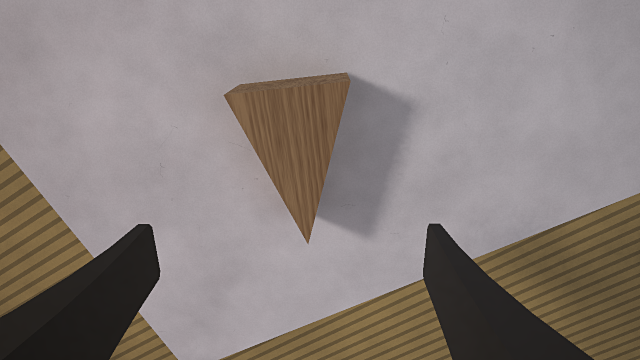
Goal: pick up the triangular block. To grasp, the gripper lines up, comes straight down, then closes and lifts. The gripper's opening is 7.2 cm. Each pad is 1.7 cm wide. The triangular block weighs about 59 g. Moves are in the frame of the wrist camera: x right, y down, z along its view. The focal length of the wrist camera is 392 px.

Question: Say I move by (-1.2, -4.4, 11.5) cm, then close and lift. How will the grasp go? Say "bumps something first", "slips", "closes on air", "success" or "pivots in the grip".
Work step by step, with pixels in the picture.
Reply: Open fingertips: (221, 134) and (349, 134)
Their height above the table: 1.3 cm
Way in: clear.
The fingers overlap it by 2.5 cm from their tips.
Width at the pads: 4.7 cm
Once gripped, the pads press on it about 20° from head-on.
Weight: about 59 g
Center of mass: (297, 136), 0.1 cm horizontally from the middle of where it's gripped
The pads can hold that.
Answer: success

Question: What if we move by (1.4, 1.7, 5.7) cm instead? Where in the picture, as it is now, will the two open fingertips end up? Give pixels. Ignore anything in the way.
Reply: (247, 265) and (422, 265)

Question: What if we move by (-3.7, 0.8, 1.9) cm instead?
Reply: (64, 263) and (289, 263)

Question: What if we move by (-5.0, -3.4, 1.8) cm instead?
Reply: (21, 130) and (249, 129)

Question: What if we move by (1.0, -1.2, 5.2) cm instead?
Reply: (235, 195) and (415, 195)

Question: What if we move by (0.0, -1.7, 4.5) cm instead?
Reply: (205, 185) and (393, 185)

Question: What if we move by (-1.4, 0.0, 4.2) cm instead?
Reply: (165, 229) and (357, 229)

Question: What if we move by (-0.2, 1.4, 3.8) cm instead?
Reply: (193, 270) and (391, 270)

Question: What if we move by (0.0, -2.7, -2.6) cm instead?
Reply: (103, 137) and (459, 135)
